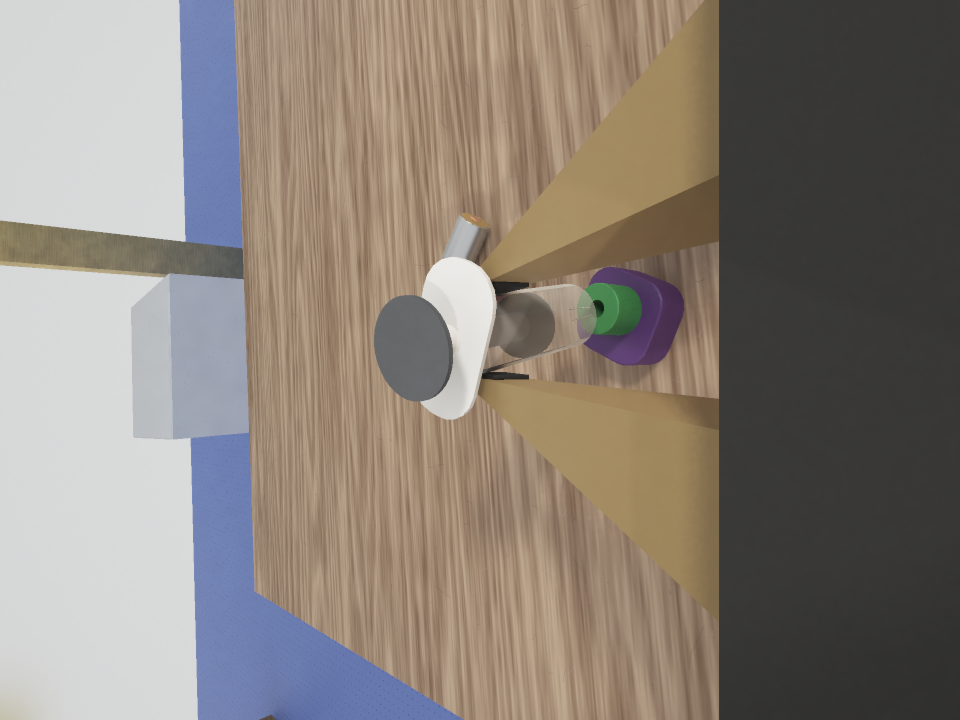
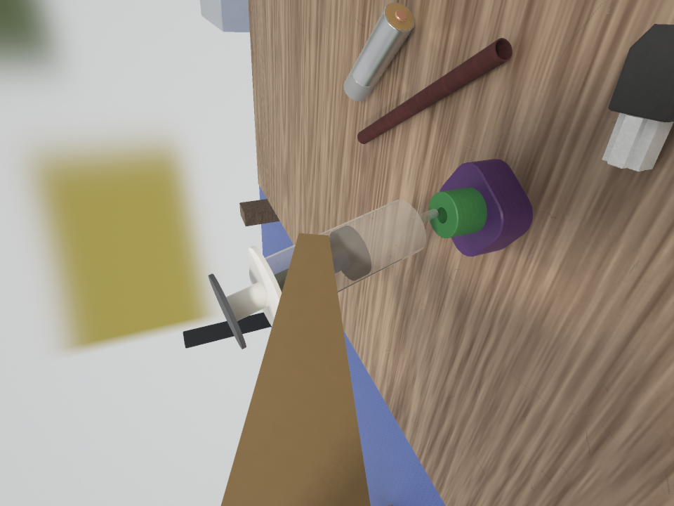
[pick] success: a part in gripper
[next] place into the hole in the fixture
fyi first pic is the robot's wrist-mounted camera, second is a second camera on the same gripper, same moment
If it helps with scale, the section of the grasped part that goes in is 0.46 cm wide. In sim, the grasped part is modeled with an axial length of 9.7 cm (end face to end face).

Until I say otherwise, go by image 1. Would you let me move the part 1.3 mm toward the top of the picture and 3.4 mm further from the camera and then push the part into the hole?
Not yet. That move goes the wrong way. Swing the part's rear end 8° toward the top of the picture and 10° further from the camera, pivoting on its tip. Shift the part 1.3 mm toward the top of the picture and 3.4 mm nearer to the camera. Then push it straight in.
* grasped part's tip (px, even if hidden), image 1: [588, 311]
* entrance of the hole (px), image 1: [596, 308]
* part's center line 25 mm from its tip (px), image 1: [554, 318]
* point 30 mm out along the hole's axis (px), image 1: [544, 304]
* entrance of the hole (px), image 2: [441, 215]
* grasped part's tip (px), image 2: [435, 212]
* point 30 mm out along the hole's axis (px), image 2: [380, 226]
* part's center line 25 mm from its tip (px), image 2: [389, 234]
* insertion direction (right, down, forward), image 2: [0.92, -0.17, 0.35]
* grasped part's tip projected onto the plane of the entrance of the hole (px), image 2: [436, 212]
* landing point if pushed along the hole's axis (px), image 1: [589, 311]
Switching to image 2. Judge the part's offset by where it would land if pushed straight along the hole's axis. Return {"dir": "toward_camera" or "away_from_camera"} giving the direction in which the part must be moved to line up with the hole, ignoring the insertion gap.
{"dir": "toward_camera"}
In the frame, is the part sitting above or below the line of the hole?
Above
